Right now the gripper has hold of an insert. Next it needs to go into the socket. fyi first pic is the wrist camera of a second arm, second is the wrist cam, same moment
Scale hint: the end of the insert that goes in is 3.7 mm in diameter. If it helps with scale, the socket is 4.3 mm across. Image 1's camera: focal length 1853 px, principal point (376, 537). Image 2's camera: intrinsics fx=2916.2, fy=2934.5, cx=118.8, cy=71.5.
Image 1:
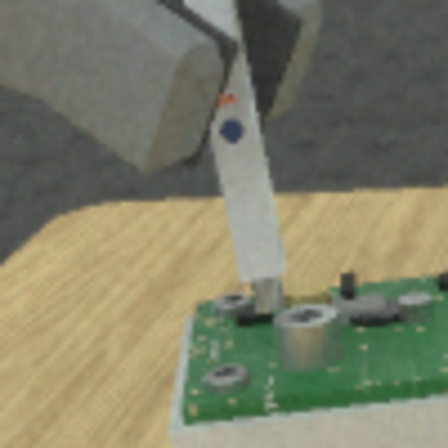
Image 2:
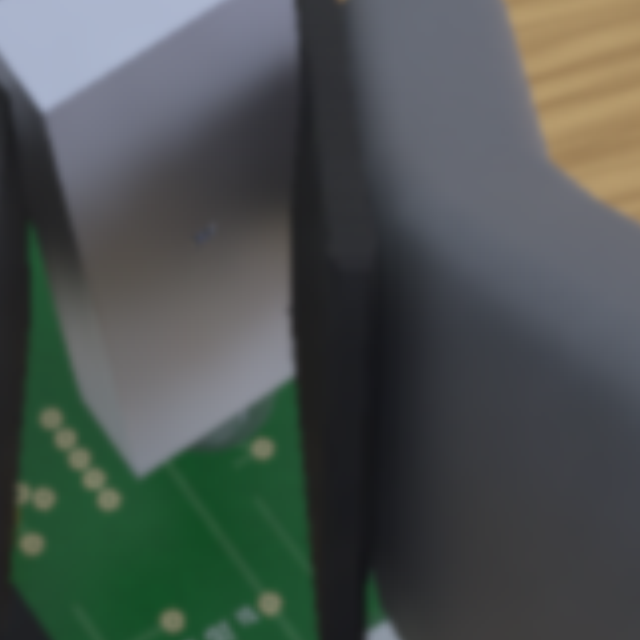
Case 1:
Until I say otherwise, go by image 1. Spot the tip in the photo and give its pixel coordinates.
(271, 309)
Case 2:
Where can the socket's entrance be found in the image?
(305, 316)
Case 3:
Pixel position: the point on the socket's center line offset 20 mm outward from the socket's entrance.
(284, 155)
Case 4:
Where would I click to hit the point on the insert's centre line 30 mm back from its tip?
(222, 62)
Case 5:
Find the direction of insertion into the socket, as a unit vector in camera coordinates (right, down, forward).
[0.11, 0.89, 0.44]
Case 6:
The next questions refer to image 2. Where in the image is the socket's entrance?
(205, 332)
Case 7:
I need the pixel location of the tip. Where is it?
(209, 410)
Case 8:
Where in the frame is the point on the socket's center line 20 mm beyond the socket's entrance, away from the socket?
(216, 112)
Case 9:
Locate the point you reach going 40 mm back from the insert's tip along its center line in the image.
(141, 43)
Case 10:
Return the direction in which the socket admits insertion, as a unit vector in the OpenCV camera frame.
[0.00, 0.58, 0.81]
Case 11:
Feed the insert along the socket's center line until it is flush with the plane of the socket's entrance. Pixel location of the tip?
(209, 415)
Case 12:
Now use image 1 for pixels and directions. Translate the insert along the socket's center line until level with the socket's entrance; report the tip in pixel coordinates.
(271, 312)
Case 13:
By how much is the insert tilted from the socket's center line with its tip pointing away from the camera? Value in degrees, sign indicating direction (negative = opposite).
-9.2
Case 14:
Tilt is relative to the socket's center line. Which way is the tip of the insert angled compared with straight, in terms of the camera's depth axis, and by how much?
Toward the camera, 9.2°
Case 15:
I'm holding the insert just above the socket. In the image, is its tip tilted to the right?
Yes
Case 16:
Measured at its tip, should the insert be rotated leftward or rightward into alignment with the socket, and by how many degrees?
Leftward, 3.4°
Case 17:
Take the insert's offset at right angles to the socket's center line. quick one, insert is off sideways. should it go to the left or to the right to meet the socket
to the right
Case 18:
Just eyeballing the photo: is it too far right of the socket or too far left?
It's too far left.
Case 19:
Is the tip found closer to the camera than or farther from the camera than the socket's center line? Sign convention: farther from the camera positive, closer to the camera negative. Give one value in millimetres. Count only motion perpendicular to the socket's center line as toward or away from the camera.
2.8
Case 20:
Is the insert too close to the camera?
No.
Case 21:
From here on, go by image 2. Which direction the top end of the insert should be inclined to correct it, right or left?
It should be inclined to the right.
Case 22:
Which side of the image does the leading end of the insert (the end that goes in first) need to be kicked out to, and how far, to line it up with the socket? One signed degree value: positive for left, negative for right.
5.0°
